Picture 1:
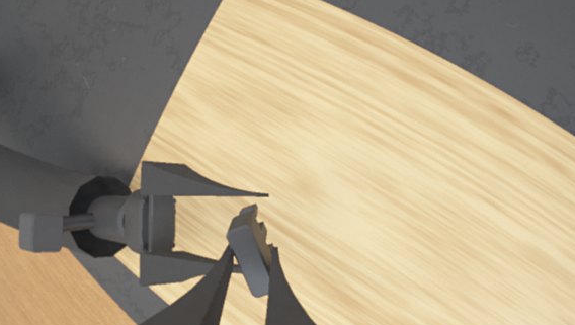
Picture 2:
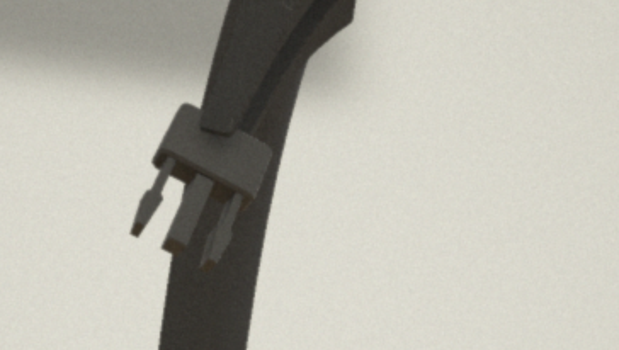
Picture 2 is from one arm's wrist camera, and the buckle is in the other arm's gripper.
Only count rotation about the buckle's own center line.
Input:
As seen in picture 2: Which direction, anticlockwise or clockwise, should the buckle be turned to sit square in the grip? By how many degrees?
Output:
Anticlockwise, 24 degrees
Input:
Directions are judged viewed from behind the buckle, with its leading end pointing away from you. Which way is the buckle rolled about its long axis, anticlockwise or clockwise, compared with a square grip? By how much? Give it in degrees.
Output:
Anticlockwise, 24 degrees
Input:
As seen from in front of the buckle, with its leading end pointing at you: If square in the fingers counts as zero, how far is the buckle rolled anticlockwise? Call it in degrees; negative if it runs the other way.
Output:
-24
